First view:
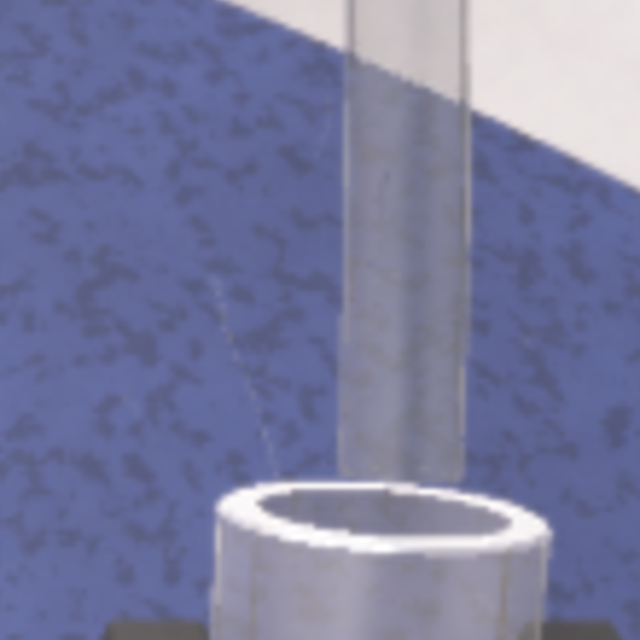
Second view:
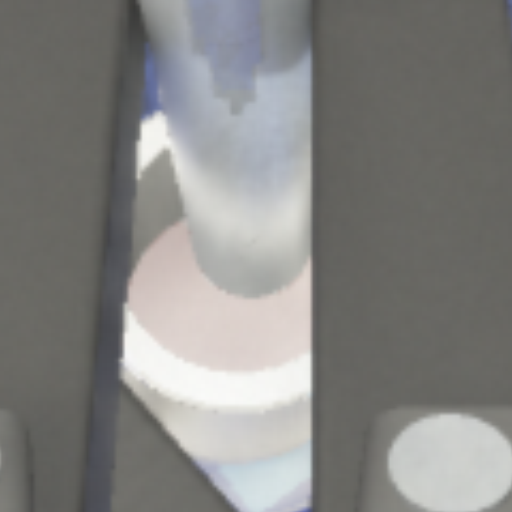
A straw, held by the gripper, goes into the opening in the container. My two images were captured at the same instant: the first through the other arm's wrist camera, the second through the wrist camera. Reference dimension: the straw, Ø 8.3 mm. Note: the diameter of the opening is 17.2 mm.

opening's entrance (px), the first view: [384, 511]
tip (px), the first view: [399, 474]
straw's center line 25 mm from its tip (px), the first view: [408, 94]
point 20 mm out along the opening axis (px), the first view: [401, 210]
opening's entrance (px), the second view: [238, 247]
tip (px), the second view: [252, 237]
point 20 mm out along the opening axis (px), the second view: [244, 189]
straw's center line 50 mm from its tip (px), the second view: [230, 32]
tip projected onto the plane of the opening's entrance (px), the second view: [251, 244]
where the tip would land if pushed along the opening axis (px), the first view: [397, 513]

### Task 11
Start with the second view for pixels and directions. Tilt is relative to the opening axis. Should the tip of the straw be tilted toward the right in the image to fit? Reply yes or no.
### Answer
no

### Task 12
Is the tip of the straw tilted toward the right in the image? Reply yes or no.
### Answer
yes

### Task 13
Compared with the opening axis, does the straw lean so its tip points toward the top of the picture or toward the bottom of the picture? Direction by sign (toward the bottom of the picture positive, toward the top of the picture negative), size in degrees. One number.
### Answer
1

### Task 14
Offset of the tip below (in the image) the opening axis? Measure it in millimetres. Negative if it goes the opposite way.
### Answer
-0.2
